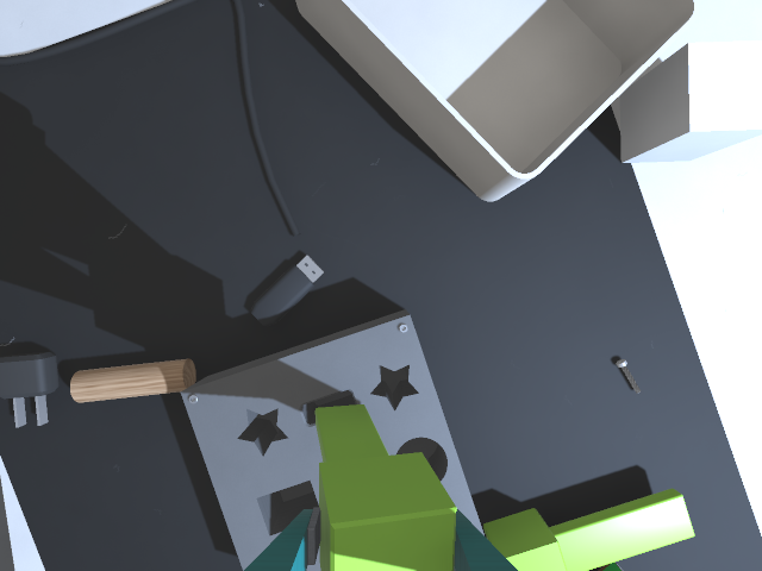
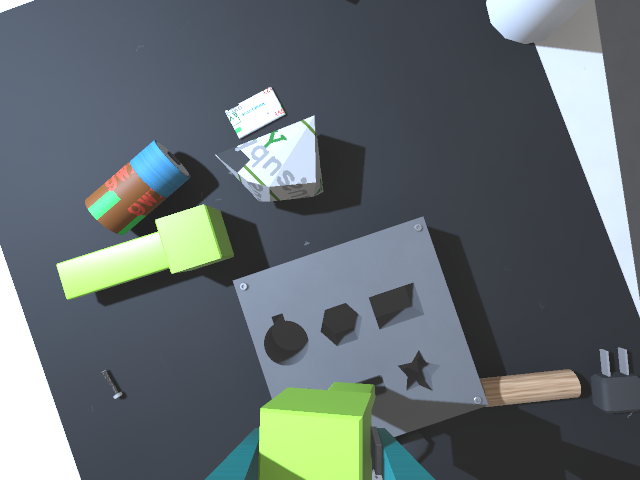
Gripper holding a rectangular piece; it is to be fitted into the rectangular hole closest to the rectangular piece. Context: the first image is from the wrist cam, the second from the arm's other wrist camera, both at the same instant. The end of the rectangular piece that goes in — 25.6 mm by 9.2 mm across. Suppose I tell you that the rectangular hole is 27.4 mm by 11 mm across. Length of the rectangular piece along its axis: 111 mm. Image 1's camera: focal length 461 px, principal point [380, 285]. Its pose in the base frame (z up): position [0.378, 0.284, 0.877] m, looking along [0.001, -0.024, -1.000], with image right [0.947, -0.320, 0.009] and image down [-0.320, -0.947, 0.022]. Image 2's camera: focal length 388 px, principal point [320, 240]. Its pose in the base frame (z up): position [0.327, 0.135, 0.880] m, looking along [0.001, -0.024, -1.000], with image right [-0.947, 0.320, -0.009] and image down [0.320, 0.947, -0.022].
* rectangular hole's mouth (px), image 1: [328, 407]
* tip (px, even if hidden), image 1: [340, 413]
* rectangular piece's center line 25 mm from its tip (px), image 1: [347, 436]
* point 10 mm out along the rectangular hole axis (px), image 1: [326, 413]
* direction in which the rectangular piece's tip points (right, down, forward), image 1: [-0.22, -0.14, 0.97]
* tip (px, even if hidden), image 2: [354, 390]
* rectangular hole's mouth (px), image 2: [363, 391]
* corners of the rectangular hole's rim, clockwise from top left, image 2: [340, 389], [382, 375], [387, 392], [345, 406]
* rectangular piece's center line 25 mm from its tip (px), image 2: [347, 401]
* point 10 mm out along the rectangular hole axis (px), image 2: [365, 397]
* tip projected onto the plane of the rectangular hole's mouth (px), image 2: [353, 388]
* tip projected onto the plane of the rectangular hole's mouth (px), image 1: [341, 411]
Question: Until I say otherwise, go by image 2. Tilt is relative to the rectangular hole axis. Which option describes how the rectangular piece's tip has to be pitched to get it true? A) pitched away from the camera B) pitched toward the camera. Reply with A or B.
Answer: B
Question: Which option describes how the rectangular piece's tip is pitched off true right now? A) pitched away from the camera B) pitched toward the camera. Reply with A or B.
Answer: A
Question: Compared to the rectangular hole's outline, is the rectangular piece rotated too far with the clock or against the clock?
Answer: with
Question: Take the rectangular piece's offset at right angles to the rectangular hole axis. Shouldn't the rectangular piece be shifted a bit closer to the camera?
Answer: No
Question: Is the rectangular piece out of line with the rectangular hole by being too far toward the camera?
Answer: Yes
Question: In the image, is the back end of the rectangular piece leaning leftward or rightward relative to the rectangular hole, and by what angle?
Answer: Leftward, 10°
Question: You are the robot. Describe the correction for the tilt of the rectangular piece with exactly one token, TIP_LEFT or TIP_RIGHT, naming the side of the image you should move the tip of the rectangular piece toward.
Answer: TIP_LEFT
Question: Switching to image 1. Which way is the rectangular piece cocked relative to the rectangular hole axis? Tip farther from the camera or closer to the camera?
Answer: closer
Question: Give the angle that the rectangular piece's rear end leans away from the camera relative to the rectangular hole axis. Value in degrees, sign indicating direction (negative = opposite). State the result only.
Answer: 3
